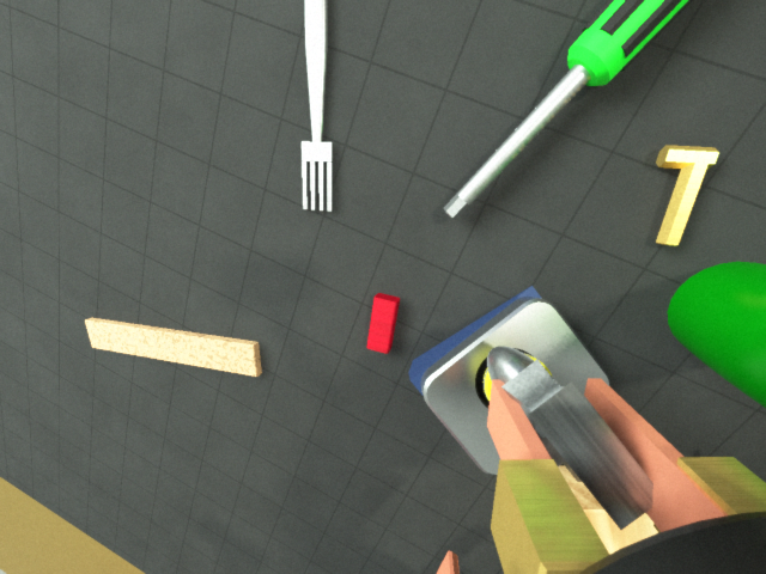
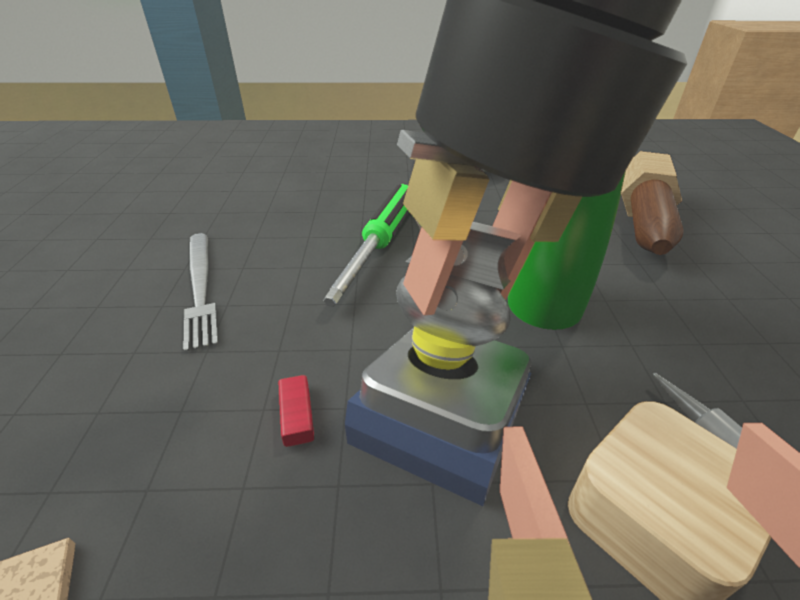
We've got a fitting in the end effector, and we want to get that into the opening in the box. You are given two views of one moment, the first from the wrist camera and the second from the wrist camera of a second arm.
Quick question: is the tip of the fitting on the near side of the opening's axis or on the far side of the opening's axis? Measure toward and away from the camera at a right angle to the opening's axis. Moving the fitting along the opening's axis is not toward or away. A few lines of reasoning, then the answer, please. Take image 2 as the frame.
Image 2: tip at (440,357), opening at (442,359)
Image 1: tip at (509,378), opening at (509,382)
Let g be the gap along the axis, d the offset away from image 2's camera, and s the offset to the right in image 2
s ≈ -1.4 mm
In image 2 it looks 1.0 mm out along the axis: 0.88 g + 0.48 d = 1.0
In image 1 it looks -1.4 mm across the axis (down is positive): -0.99 d - 0.12 s = -1.4
Solving: g = 0.3 mm, d = 1.6 mm
So: far side
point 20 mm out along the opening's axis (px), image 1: (526,398)
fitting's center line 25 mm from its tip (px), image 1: (531,398)
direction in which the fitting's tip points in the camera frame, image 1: [0.00, -0.07, 1.00]
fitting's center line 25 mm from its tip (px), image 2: (449,312)
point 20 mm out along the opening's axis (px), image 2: (450,323)
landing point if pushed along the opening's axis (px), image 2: (440,357)
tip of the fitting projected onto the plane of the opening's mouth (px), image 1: (509,377)
